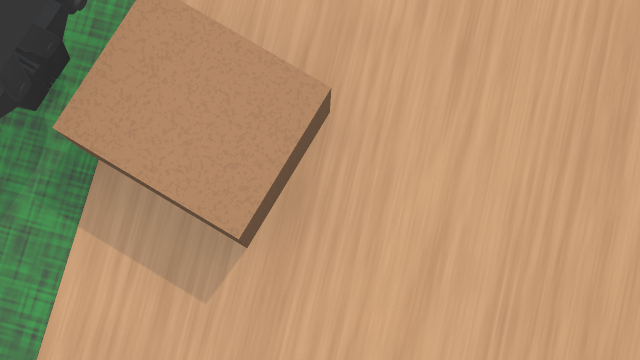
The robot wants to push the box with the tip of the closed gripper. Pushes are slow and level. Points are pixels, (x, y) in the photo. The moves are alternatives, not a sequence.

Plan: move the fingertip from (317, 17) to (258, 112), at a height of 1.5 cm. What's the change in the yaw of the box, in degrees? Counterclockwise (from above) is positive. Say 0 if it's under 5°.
-16

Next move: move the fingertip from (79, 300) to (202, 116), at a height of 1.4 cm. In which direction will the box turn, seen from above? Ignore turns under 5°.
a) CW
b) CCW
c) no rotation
c

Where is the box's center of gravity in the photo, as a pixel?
(199, 119)

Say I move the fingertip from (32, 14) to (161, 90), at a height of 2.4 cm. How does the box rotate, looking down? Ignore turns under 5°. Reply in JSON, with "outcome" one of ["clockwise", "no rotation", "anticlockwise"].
{"outcome": "no rotation"}

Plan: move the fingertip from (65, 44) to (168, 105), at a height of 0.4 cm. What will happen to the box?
It slides along with almost no turn.

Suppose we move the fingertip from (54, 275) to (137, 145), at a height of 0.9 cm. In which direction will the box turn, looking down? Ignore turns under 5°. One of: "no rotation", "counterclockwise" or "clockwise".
clockwise

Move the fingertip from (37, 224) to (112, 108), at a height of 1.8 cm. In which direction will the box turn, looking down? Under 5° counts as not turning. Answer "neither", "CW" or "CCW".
CW
